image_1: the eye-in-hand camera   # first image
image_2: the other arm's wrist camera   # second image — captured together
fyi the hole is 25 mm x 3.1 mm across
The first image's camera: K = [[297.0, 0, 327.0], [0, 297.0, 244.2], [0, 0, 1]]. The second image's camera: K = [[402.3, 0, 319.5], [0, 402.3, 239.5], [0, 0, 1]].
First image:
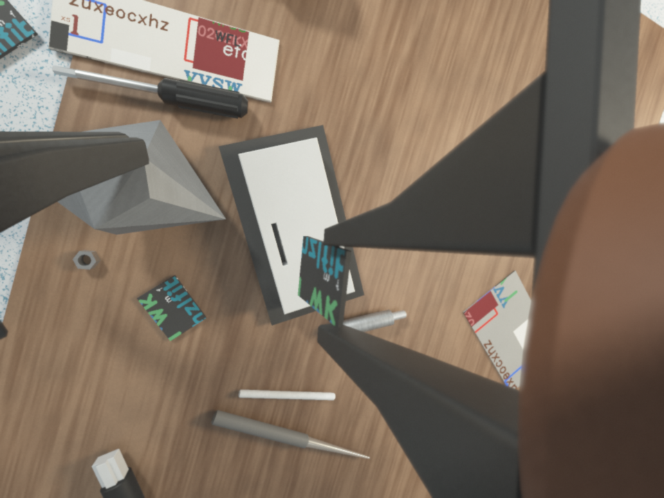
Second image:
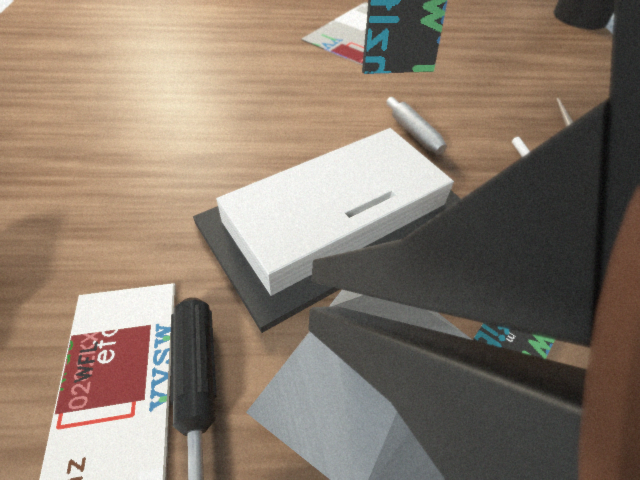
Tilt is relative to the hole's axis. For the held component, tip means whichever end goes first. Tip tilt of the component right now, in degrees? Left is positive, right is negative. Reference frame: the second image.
-4°

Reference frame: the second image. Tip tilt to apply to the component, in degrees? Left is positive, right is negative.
+4°

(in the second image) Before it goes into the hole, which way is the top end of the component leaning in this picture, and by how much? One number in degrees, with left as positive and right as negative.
4°

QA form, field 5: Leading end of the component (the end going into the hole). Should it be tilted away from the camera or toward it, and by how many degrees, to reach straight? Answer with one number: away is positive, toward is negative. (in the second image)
15°

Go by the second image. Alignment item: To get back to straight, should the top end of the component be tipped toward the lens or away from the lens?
The top end should be tipped 15° toward the lens.

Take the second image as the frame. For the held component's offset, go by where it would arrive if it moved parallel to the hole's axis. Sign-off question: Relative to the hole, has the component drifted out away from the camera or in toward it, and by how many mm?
Out away from the camera, 6 mm
